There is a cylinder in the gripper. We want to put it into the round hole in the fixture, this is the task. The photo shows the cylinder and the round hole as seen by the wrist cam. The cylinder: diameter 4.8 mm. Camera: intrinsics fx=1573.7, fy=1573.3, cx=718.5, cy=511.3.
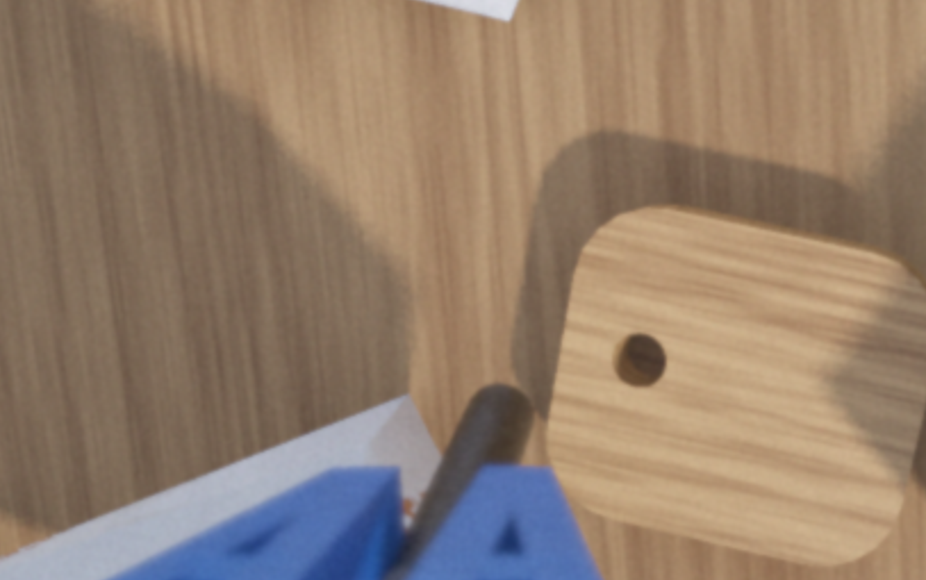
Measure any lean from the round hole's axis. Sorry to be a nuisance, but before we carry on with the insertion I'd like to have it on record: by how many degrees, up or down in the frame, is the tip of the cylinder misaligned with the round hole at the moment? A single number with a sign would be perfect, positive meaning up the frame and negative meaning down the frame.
+8°

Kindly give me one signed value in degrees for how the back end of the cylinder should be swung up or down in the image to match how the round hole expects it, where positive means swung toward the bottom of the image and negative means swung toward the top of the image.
-8°

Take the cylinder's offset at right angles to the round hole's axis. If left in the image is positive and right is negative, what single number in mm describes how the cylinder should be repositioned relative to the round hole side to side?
-1.0 mm

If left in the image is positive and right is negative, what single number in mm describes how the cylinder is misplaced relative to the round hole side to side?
+1.0 mm

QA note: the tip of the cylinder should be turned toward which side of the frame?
Right

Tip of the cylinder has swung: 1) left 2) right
1

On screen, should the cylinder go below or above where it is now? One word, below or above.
below
